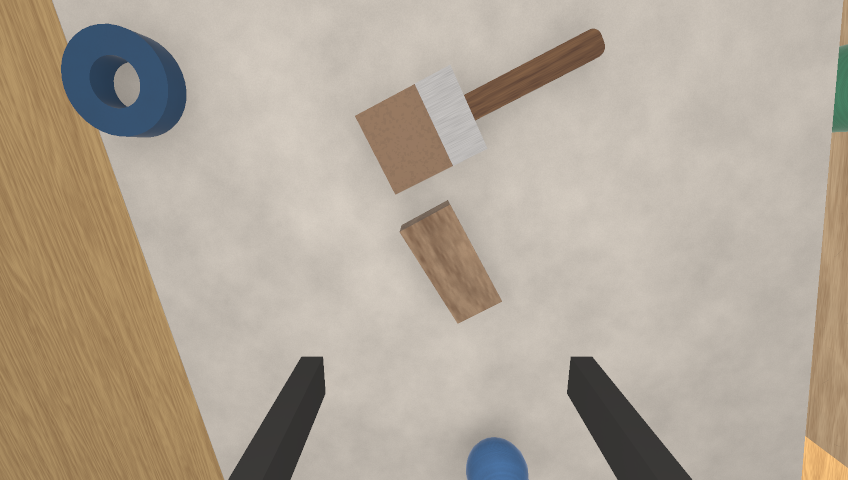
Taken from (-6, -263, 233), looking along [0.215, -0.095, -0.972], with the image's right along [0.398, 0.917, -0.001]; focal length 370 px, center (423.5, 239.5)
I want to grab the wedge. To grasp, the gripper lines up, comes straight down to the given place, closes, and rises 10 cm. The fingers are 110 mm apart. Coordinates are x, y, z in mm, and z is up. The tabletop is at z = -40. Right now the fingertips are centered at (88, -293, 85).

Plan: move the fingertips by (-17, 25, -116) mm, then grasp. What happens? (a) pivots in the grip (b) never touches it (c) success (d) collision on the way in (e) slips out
c

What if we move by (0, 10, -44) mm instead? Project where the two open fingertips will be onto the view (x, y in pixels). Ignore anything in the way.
(361, 321) and (556, 321)

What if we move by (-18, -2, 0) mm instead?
(302, 341) and (551, 341)
